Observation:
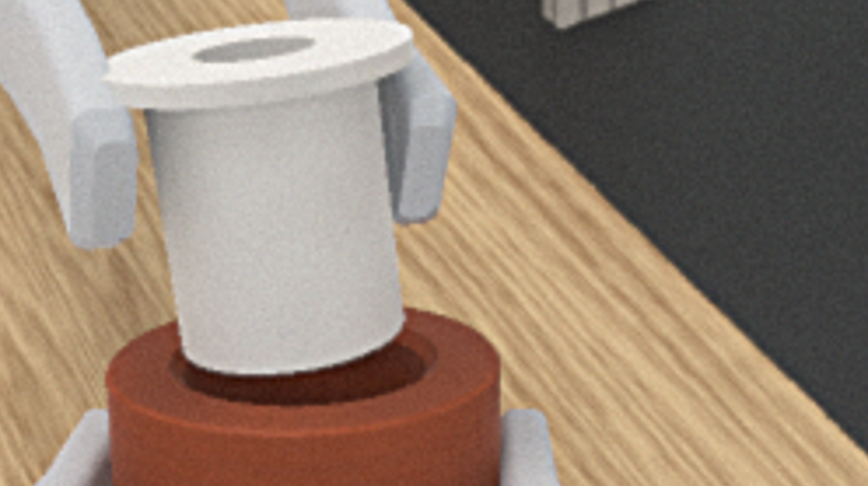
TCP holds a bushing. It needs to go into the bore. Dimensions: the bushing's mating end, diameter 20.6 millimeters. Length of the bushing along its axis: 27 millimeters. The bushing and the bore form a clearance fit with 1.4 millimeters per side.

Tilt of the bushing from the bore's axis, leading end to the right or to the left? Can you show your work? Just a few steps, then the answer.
Leading end at (294, 330)
20 mm back along its center line: (264, 122)
If it were straight, that would be at (286, 119)
The difference has a component of 22.3 px to the left
At about 11.27 px/mm, that's 22.3 / 11.27 = 2.0 mm
Its back end leans asin(2.0 / 20) = 6° that way, so its leading end points to the right
Final answer: right
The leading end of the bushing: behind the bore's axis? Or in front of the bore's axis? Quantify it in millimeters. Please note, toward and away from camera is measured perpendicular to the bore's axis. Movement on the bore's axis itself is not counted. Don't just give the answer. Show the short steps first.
Leading end at (294, 330), bore at (305, 357)
Gap along the axis ≈ 3.9 mm
Pushed straight in, it lands at (295, 370)
Its miss has a component of 12.8 px toward the viewer
Scale that way ≈ 3.57 px/mm
Offset = 12.8 / 3.57 = 3.6 mm
Final answer: in front, 3.6 mm
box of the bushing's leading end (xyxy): [184, 293, 403, 374]
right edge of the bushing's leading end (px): (403, 316)
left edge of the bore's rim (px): (182, 361)
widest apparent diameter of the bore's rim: 244 px
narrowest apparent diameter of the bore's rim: 81 px
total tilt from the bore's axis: 6 degrees
